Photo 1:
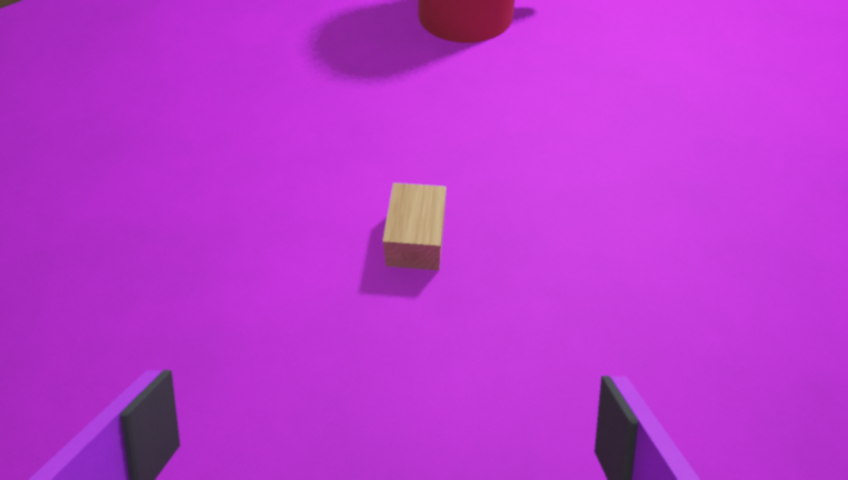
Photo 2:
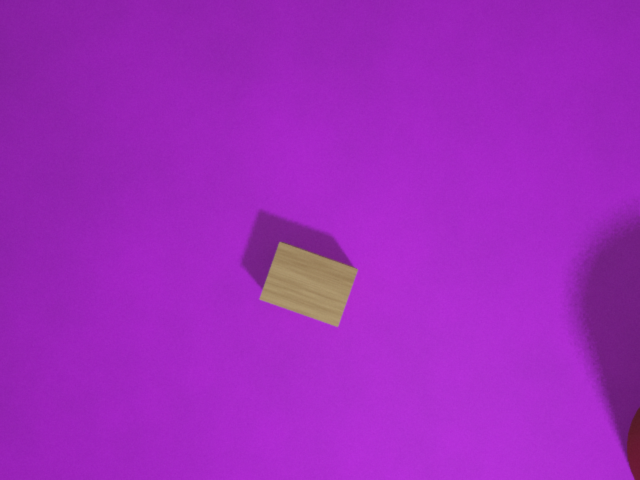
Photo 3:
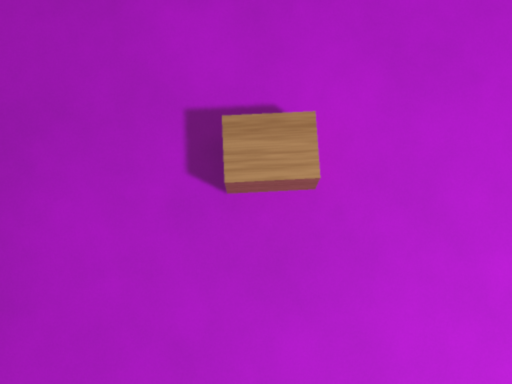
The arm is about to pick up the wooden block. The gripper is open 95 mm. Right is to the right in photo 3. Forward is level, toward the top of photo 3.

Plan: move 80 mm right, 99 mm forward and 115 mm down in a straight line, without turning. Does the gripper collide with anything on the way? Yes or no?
Yes
